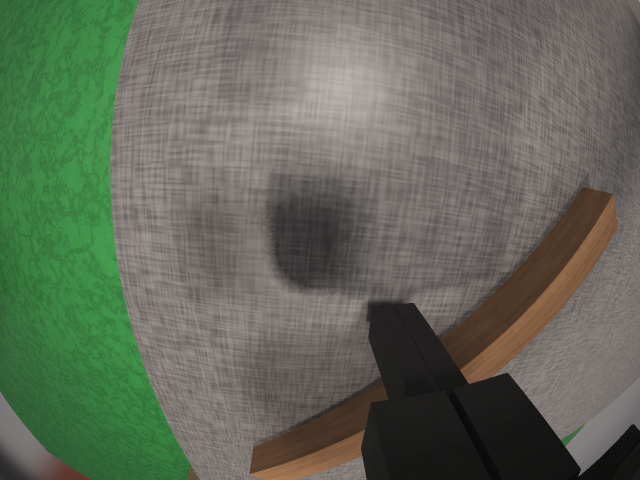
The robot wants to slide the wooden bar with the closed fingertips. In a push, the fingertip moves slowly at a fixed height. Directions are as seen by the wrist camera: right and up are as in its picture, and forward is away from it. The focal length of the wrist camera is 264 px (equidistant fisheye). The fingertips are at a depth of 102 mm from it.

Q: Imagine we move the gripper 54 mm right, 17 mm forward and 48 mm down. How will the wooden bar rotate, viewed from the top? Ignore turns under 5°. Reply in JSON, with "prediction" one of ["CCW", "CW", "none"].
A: {"prediction": "CW"}
